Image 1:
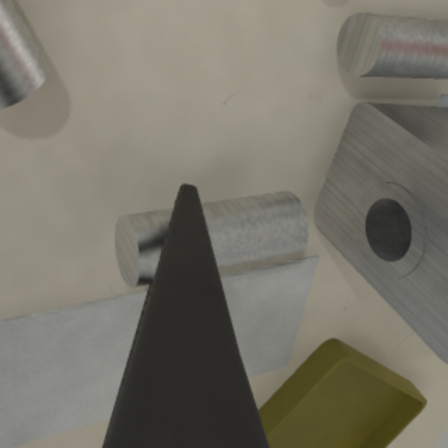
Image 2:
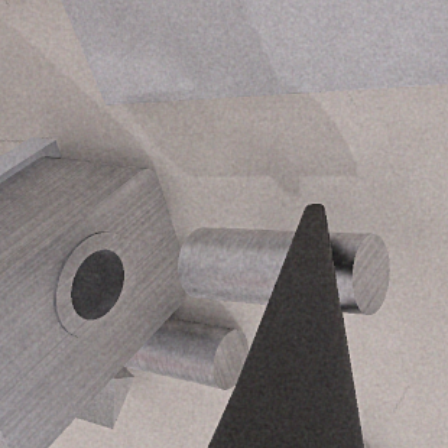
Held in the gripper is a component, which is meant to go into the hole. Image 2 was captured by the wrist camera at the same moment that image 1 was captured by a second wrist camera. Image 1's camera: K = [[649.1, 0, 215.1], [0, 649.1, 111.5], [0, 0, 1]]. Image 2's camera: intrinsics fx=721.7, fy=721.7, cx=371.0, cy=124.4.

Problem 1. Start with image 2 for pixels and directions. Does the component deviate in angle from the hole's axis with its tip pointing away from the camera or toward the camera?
Away
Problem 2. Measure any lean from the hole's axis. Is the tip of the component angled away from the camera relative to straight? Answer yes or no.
yes
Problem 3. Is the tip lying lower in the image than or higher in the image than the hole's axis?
Higher
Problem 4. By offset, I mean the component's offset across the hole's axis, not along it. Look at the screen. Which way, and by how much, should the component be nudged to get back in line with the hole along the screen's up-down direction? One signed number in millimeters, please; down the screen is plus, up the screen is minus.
+11.3 mm
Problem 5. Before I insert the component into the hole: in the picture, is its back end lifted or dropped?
Lifted
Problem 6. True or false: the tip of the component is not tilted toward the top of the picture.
True
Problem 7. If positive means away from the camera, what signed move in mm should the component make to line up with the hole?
-5.4 mm
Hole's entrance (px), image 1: (387, 229)
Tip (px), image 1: (290, 222)
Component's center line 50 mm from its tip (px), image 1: (134, 250)
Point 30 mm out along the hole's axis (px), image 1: (311, 235)
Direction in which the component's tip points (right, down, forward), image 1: [0.88, -0.07, 0.46]
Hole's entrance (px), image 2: (98, 284)
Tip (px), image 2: (202, 262)
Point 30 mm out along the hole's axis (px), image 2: (185, 303)
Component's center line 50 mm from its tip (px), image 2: (363, 273)
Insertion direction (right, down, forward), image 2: [-0.91, -0.07, 0.41]
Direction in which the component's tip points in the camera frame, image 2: [-0.88, 0.04, 0.47]
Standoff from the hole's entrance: 28.2 mm
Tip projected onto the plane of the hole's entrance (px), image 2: (123, 247)
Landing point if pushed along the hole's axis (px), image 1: (359, 218)
